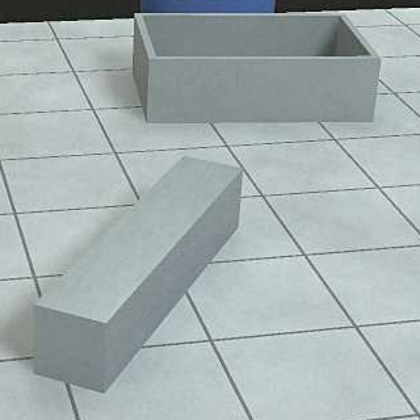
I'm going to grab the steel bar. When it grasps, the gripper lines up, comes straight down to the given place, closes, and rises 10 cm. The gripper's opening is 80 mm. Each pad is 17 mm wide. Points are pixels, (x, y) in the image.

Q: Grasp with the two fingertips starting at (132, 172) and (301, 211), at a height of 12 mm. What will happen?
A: It swings in the fingers, since they grip too far from its center of mass.
